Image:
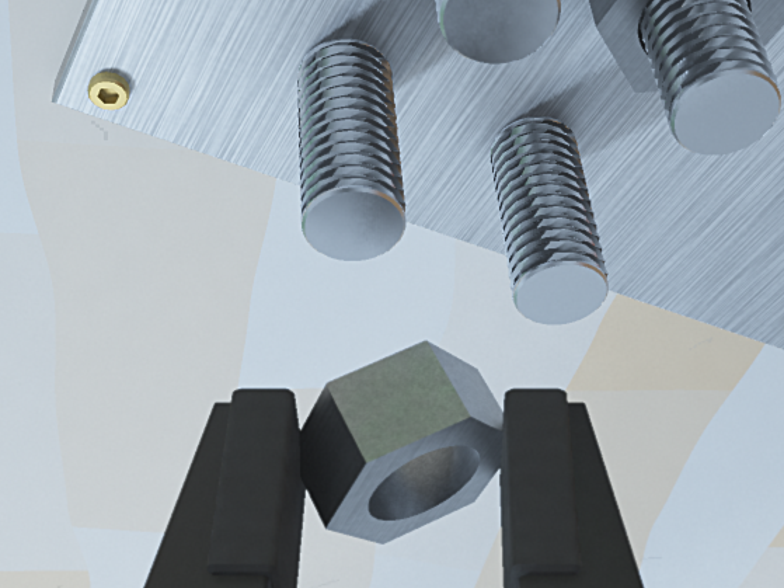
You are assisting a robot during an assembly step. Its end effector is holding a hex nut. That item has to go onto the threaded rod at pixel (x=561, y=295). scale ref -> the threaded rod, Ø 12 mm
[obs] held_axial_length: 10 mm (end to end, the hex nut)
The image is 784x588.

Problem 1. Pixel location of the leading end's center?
x=383, y=407

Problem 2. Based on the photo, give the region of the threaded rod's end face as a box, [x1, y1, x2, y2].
[514, 263, 609, 326]

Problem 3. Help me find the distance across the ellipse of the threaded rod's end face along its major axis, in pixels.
96 px

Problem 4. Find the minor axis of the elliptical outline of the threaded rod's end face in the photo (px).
62 px

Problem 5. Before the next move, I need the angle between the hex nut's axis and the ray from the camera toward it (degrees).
61 degrees

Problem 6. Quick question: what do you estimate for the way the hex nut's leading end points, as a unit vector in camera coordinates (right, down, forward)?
[-0.44, -0.76, 0.48]

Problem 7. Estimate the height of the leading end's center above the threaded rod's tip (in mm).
19 mm

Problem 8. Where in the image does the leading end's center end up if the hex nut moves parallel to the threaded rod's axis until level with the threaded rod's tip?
x=373, y=278

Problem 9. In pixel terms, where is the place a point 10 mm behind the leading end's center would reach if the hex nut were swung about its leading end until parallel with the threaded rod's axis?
x=389, y=486

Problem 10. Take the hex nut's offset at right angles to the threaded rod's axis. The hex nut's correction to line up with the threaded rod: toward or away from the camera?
Away

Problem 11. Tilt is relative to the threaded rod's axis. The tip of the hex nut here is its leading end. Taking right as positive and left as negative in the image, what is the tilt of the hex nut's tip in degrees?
-20°

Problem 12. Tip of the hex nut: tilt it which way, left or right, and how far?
20° to the right

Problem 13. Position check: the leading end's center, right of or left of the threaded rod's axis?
left

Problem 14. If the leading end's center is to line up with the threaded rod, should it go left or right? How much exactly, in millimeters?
right, 22 mm

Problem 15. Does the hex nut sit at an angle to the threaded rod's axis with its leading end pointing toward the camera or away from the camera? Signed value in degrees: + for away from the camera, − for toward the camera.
-7
